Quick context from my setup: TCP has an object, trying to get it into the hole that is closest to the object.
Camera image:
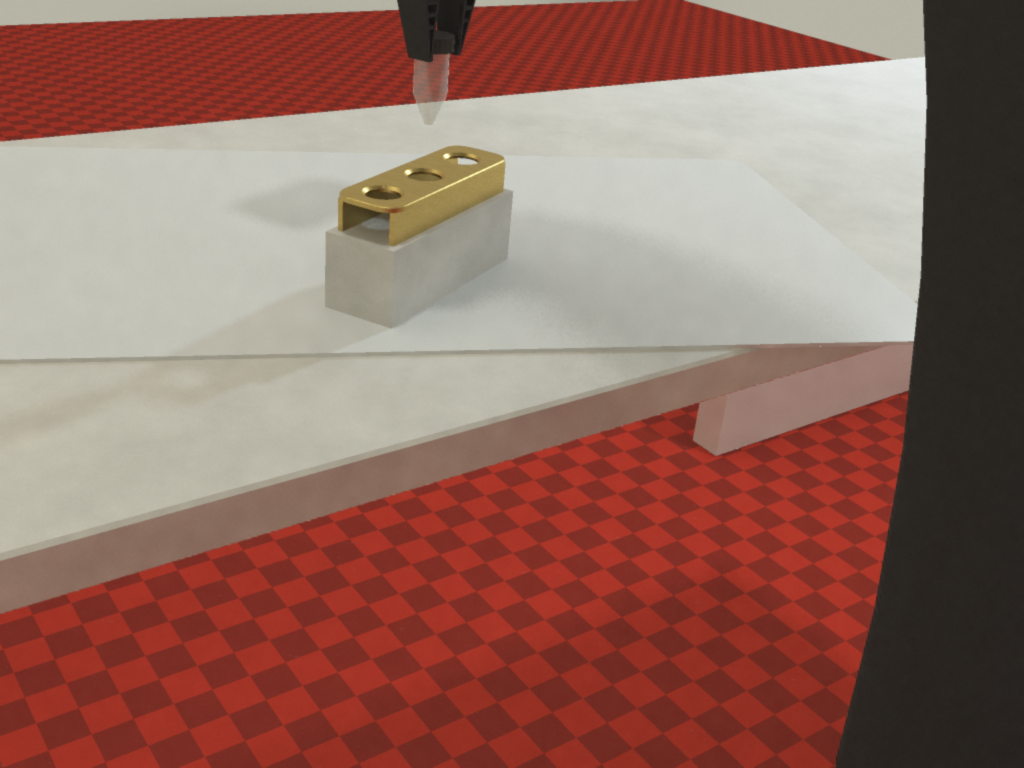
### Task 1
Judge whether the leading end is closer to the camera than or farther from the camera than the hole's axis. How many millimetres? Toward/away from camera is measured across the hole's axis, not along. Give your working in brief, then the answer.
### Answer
Leading end at [428, 123], hole at [424, 174]
Gap along the axis ≈ 28.7 mm
Pushed straight in, it lands at [426, 174]
Its miss has a component of 0.5 px farther from the camera
Scale that way ≈ 0.56 px/mm
Offset = 0.5 / 0.56 = 0.9 mm
Answer: Farther, 0.9 mm
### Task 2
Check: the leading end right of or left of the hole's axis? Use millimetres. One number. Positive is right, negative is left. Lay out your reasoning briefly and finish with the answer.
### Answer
Leading end at [428, 123], hole at [424, 174]
Gap along the axis ≈ 28.7 mm
Pushed straight in, it lands at [426, 174]
Its miss has a component of 1.3 px right
Scale that way ≈ 1.79 px/mm
Offset = 1.3 / 1.79 = 0.7 mm
Answer: 0.7
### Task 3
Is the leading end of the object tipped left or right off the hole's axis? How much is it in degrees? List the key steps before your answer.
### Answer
Leading end at [428, 123]
30 mm back along its center line: [431, 68]
If it were straight, that would be at [431, 68]
The difference has a component of 0.0 px right
At about 1.87 px/mm, that's 0.0 / 1.87 = 0.0 mm
Its upper end leans asin(0.0 / 30) = 0° that way
Answer: 0°
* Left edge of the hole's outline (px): [407, 173]
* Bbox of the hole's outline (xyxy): [407, 169, 441, 180]
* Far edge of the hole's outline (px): [425, 169]
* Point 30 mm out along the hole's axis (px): [427, 121]
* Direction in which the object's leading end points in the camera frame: [-0.08, 0.88, 0.47]
